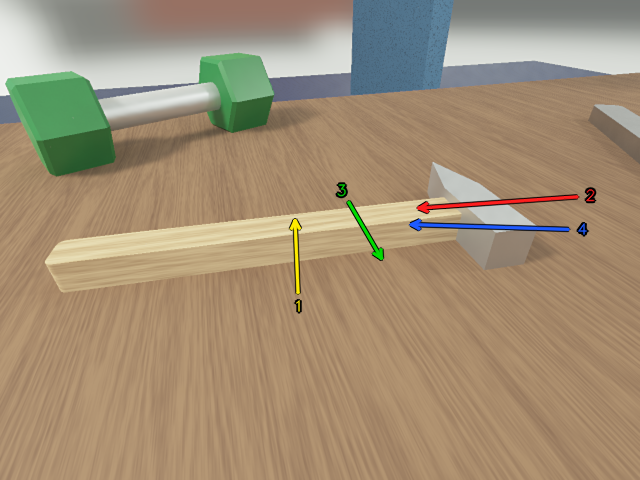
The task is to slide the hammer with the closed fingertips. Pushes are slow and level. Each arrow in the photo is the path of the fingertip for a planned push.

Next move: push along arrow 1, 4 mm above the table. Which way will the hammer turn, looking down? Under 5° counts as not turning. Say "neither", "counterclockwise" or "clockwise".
clockwise

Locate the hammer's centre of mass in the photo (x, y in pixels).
(446, 217)
